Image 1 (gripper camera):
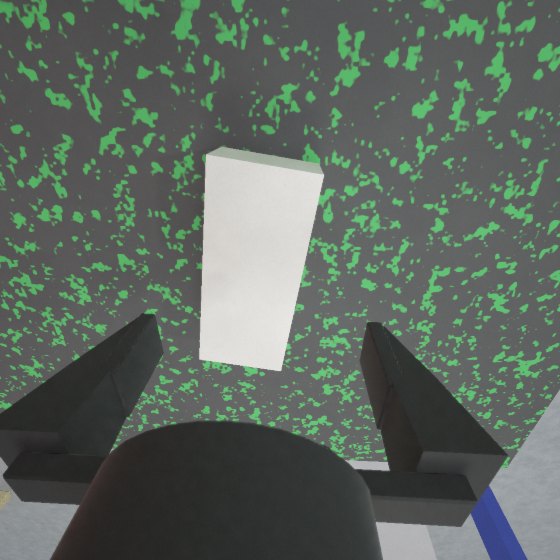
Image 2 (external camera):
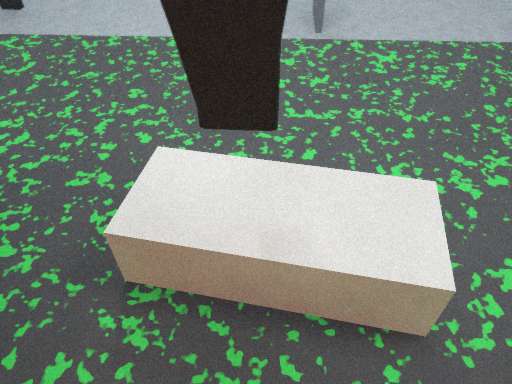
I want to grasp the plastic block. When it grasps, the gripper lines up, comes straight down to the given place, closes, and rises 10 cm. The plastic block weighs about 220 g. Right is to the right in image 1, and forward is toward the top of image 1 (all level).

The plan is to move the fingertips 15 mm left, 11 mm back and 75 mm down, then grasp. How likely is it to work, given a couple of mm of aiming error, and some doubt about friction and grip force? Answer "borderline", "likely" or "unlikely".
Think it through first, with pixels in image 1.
Open fingertips: [187, 269] and [311, 274]
Their height above the table: 20 mm
Way in: clear.
The fingers overlap it by 14 mm from their tips.
Width at the pads: 58 mm
Once gripped, the pads press on it about 5° from head-on.
Weight: about 220 g
Center of mass: [254, 269], 1 mm horizontally from the middle of where it's gripped
The pads can hold that.
Answer: likely

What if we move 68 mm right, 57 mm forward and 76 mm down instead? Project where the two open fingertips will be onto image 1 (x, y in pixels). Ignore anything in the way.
[330, 151] and [487, 154]

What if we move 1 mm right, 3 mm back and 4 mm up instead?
[160, 346] and [366, 354]

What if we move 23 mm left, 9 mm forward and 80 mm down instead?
[171, 235] and [299, 239]

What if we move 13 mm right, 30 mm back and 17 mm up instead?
[190, 426] and [394, 436]
